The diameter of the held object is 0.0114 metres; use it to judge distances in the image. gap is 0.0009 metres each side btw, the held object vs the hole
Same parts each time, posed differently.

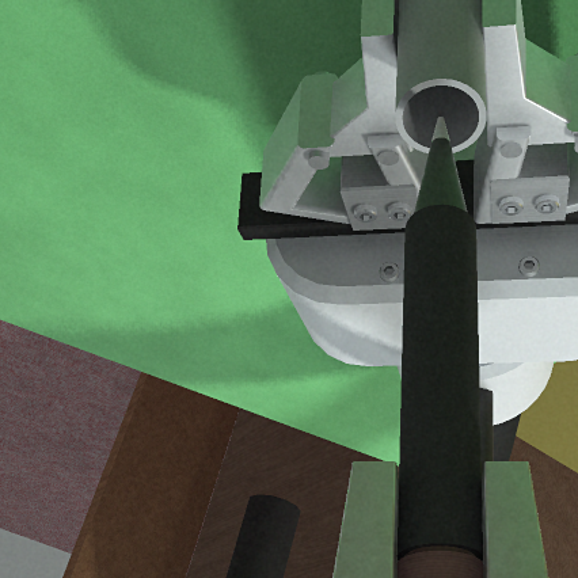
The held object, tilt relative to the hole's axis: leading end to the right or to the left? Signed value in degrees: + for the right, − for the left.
0.0

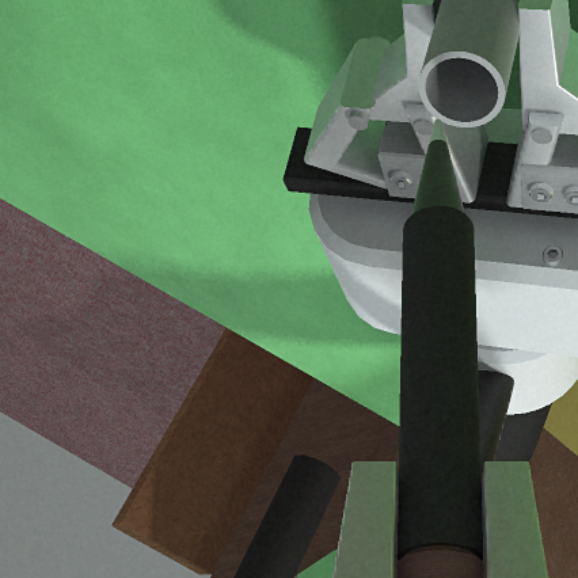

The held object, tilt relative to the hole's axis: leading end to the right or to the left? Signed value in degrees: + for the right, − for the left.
-10.8

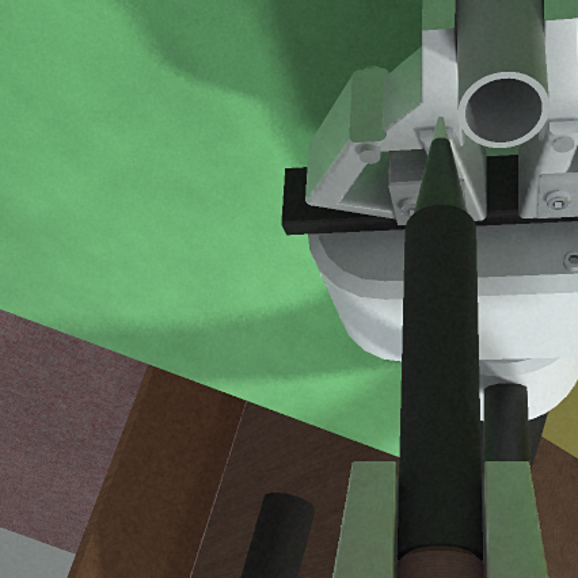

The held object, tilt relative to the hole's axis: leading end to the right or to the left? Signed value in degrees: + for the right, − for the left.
0.0

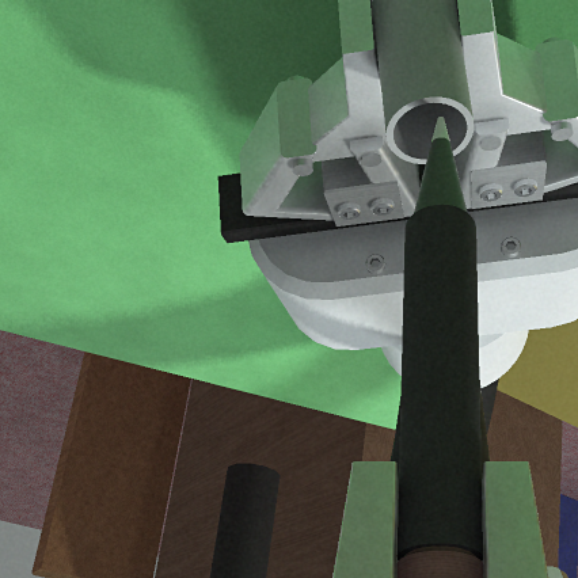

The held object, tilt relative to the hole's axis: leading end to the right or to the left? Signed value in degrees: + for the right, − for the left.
5.7

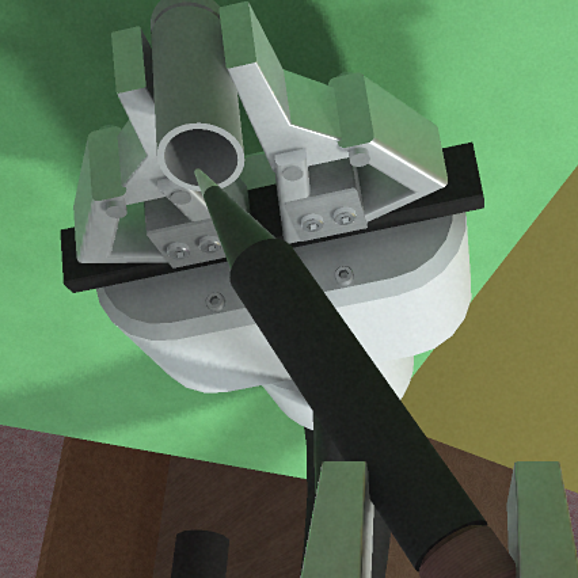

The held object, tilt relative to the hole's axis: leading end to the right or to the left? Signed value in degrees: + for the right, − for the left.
-21.3

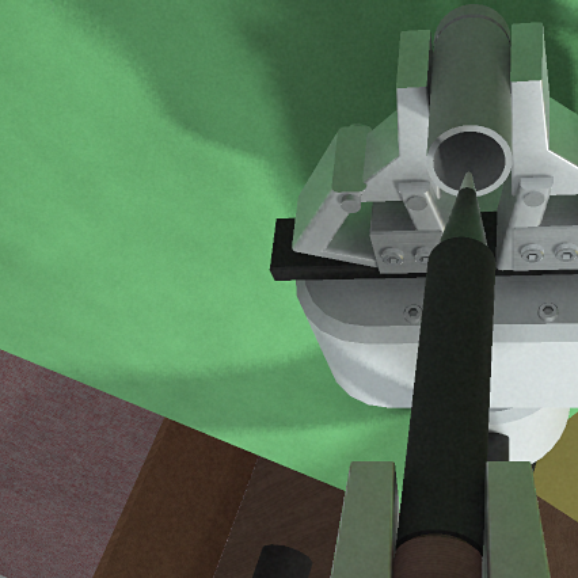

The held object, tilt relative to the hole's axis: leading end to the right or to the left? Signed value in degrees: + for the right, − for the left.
1.9

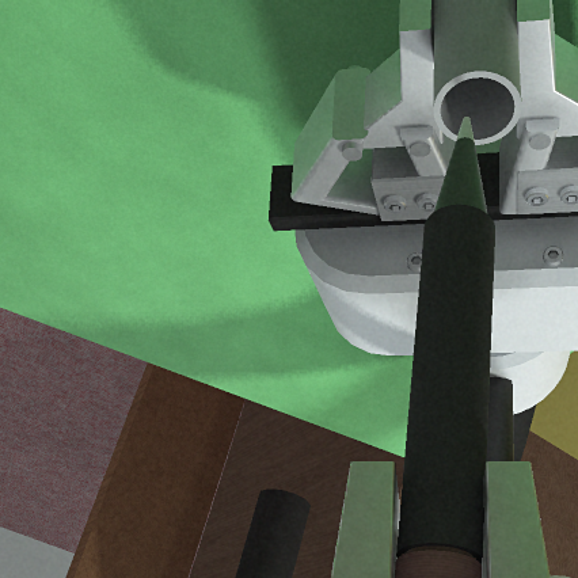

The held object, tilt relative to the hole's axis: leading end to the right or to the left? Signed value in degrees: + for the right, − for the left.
3.2

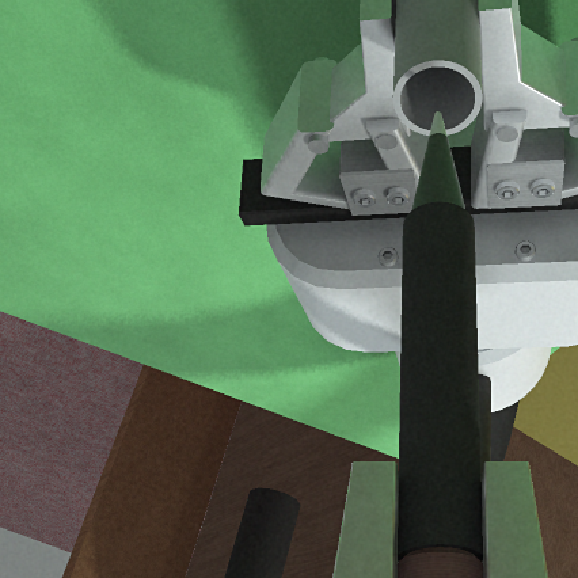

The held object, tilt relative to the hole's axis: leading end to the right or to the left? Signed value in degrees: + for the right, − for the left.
-0.3
